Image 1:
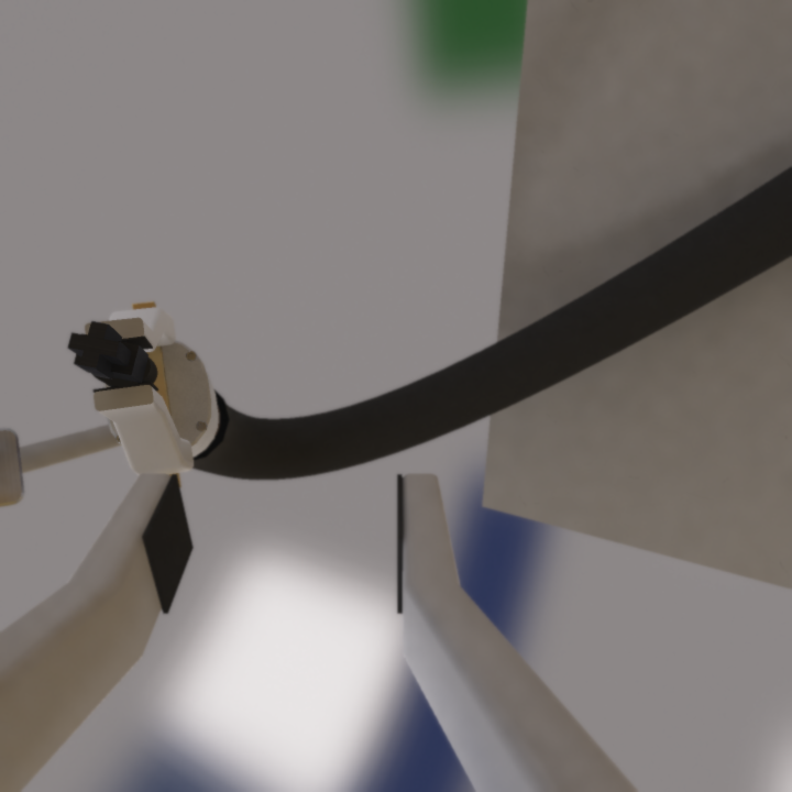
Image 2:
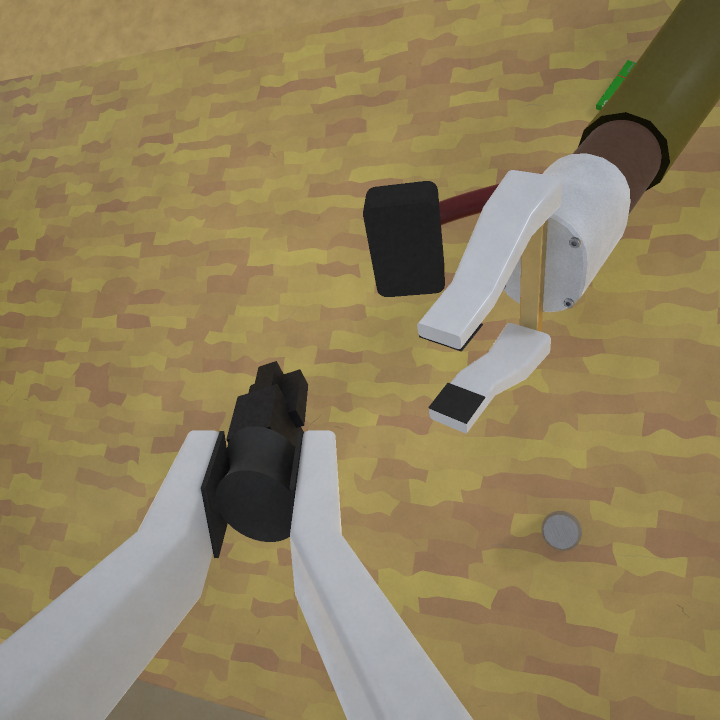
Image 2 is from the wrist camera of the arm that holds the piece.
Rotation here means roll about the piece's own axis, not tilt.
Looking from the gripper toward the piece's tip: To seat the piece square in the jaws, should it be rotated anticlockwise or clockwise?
clockwise
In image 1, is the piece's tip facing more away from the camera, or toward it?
toward
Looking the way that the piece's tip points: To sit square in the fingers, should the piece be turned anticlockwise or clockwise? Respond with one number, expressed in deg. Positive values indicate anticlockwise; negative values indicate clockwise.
-20
